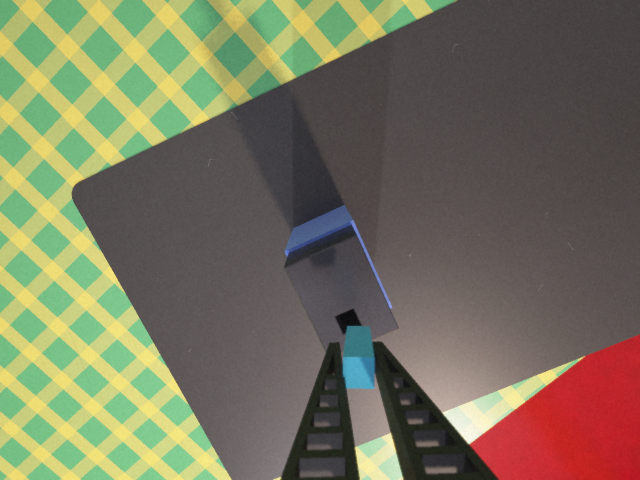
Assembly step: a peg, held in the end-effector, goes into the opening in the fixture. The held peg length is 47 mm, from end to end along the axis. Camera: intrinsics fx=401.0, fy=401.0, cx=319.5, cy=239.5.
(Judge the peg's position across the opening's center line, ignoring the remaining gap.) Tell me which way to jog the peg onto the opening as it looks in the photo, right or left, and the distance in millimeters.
Left, 3.1 millimeters
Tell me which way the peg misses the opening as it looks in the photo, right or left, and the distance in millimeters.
Right, 3.1 millimeters
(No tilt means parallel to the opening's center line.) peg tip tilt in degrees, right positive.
3
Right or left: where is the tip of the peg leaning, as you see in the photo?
right
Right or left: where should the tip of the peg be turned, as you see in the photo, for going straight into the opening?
left
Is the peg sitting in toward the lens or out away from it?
in
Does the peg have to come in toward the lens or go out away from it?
out
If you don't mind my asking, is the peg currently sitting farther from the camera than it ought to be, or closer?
closer
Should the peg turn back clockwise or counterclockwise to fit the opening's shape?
counterclockwise
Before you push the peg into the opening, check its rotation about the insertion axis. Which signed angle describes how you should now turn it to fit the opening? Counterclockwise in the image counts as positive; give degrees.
+24°
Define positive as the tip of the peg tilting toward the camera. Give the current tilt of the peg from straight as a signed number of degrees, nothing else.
-13
